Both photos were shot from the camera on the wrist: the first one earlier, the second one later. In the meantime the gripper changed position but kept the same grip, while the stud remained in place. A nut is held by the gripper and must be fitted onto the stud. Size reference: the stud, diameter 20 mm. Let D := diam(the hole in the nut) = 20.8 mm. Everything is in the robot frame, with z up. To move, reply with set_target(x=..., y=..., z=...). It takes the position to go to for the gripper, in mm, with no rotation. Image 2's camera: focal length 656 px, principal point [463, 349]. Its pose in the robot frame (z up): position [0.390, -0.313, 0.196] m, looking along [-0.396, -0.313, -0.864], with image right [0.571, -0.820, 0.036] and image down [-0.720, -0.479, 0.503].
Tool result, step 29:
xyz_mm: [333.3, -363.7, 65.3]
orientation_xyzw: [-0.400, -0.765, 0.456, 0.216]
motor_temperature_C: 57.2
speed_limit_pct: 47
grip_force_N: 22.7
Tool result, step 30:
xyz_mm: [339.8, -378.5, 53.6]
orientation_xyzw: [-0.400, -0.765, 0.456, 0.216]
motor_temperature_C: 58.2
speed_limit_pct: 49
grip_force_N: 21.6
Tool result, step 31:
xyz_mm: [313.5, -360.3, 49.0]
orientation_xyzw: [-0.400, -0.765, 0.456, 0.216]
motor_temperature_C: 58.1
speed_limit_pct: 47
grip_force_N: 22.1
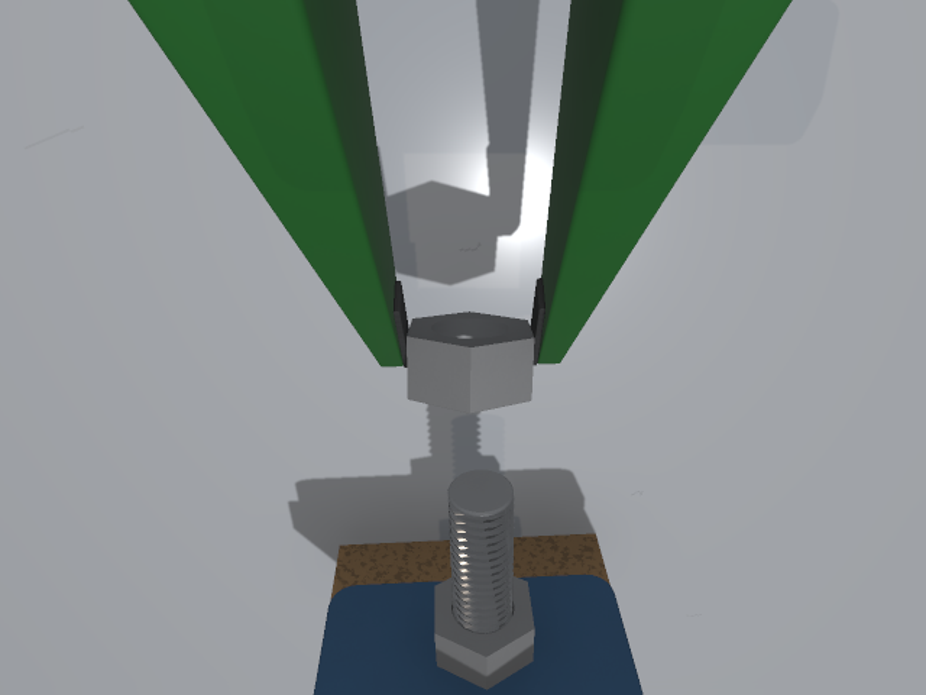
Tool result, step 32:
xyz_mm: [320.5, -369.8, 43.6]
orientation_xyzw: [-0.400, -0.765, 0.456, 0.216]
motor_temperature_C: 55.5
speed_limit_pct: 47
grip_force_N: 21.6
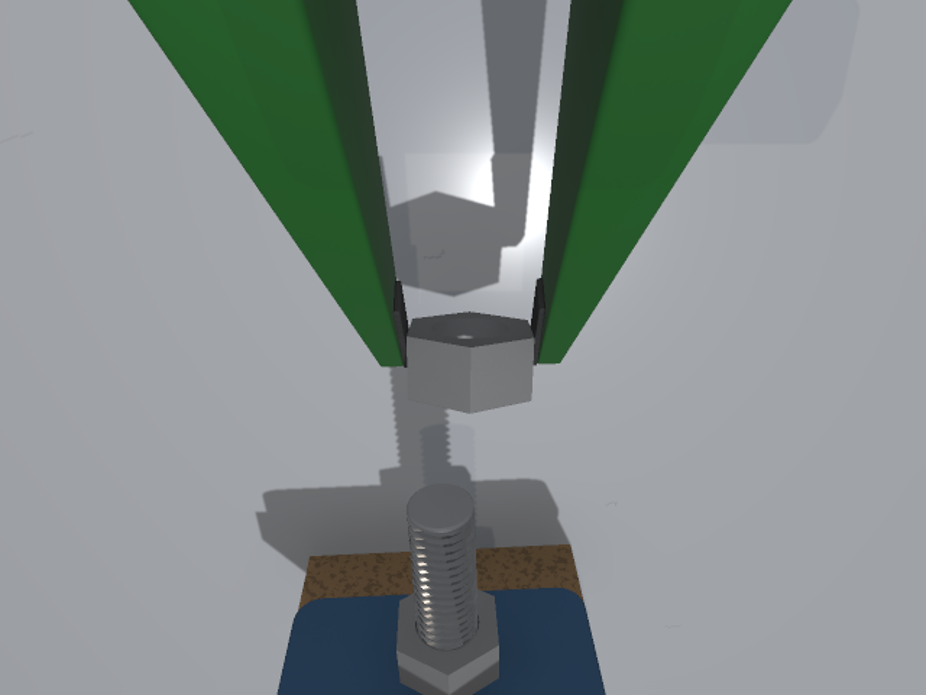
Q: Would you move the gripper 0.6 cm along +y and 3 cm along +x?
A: set_target(x=350.5, y=-363.8, z=43.6)
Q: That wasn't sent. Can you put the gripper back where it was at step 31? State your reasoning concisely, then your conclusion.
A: Now at [320.5, -369.8, 43.6]
Move by [-7.0, 9.5, 5.4]
x: 320.5 - 7.0 = 313.5
y: -369.8 + 9.5 = -360.3
z: 43.6 + 5.4 = 49.0
Final answer: set_target(x=313.5, y=-360.3, z=49.0)
